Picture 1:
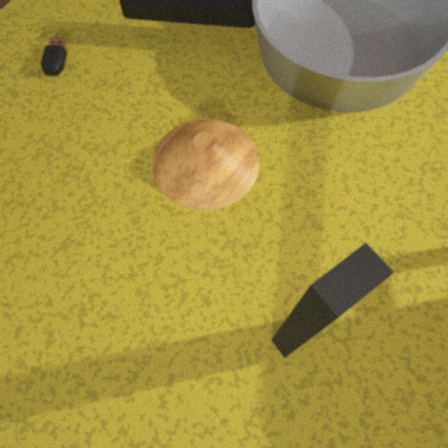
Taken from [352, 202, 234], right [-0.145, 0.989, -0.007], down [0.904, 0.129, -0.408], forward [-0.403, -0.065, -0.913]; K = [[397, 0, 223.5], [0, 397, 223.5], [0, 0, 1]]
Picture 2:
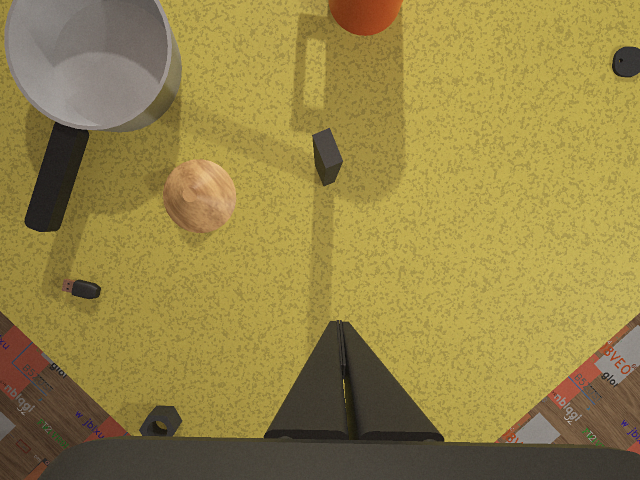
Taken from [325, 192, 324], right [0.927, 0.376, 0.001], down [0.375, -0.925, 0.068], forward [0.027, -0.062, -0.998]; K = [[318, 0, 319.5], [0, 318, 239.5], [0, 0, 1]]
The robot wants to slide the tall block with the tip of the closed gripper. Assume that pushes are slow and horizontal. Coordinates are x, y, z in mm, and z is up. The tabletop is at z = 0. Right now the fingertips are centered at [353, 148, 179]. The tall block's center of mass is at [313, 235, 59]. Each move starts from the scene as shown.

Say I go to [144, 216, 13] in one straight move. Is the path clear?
No.

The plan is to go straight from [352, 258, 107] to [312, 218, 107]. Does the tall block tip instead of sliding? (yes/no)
yes

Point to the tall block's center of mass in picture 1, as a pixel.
[313, 316]

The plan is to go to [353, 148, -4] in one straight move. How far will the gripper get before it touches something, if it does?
About 179 mm
